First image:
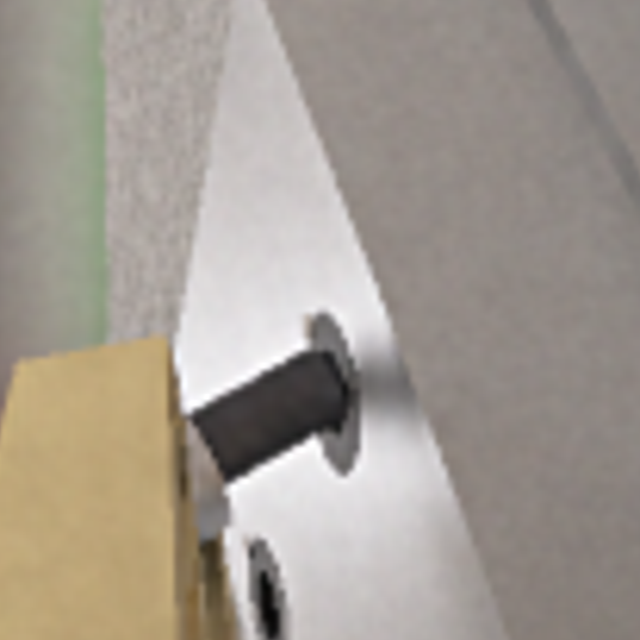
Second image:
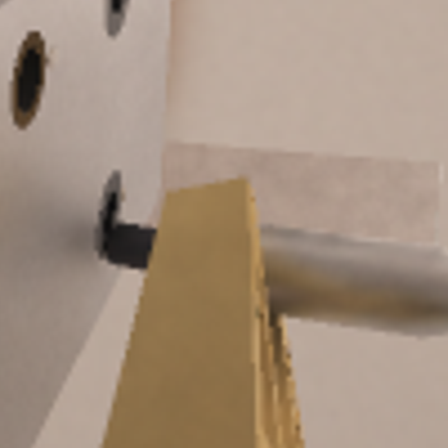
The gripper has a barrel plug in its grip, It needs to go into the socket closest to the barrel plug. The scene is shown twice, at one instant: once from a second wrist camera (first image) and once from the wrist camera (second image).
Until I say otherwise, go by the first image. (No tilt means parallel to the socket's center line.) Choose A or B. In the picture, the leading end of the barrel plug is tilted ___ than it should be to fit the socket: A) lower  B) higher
B
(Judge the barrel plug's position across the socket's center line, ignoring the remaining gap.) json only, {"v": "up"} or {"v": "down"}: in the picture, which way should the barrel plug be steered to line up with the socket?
{"v": "down"}
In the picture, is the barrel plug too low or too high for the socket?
It's too high in the picture.
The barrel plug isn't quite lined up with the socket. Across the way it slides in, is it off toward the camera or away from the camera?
toward
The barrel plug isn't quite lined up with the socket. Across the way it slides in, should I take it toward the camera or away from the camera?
away
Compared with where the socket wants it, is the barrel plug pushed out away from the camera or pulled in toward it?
Pulled in
